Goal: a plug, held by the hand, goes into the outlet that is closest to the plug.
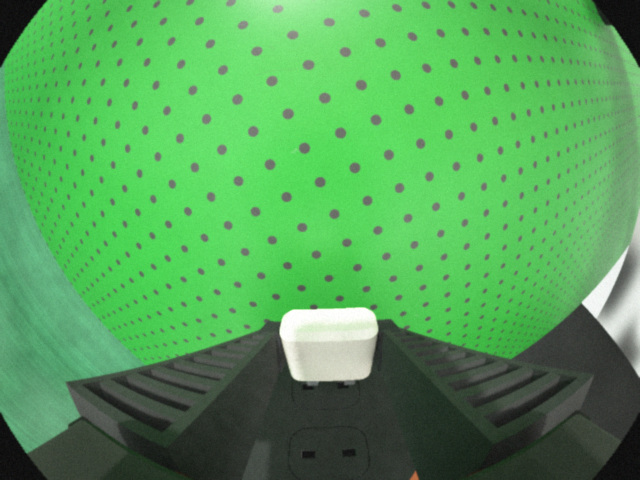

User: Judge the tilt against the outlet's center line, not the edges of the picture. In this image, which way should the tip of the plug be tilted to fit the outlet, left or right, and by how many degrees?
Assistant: Left, 2 degrees
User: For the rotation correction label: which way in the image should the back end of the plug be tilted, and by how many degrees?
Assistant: Right, 2°
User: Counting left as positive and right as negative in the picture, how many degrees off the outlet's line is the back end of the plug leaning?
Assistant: 2°
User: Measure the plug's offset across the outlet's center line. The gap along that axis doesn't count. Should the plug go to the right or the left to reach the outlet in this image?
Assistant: The left
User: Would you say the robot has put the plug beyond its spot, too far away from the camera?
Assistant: No
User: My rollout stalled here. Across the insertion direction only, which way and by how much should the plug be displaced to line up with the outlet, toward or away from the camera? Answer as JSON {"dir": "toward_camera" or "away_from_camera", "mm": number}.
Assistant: {"dir": "away_from_camera", "mm": 1.2}
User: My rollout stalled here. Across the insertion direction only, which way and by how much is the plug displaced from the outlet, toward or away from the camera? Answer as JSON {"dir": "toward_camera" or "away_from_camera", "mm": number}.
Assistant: {"dir": "toward_camera", "mm": 1.2}
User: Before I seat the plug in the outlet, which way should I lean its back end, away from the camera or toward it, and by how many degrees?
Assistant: Toward the camera, by 2 degrees.
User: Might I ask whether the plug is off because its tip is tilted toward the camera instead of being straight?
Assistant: Yes
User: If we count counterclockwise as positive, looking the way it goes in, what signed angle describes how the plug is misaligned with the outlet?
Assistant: -3°
